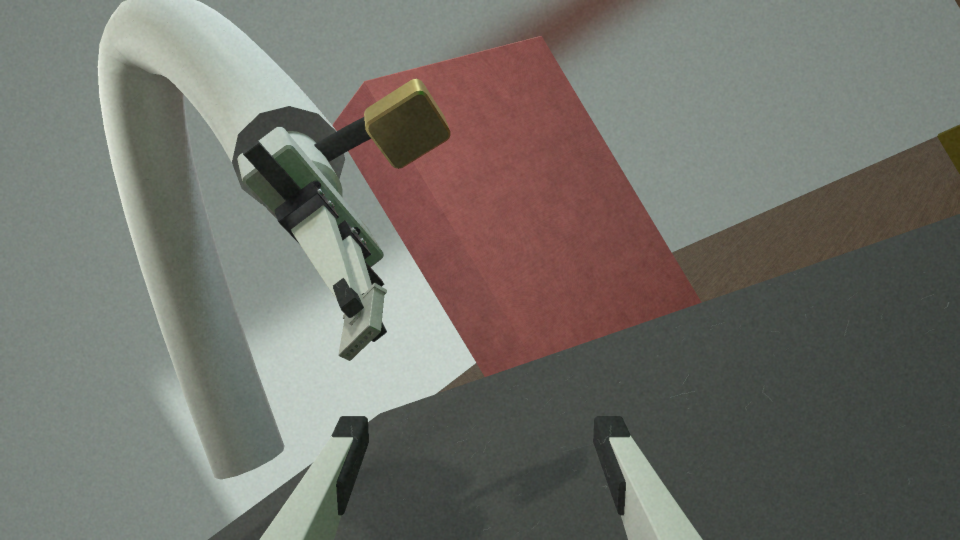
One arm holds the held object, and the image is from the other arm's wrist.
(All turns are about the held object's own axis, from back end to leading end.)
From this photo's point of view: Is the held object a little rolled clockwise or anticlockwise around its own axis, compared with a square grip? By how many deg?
anticlockwise, 20.5 deg
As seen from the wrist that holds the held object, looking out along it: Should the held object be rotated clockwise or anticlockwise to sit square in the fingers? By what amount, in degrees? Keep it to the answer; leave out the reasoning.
anticlockwise, 20.5 deg
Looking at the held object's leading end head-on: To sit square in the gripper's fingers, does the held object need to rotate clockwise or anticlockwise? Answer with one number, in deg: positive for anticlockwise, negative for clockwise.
-20.5
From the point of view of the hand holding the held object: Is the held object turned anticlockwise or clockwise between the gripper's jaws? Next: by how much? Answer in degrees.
clockwise, 20.5 deg
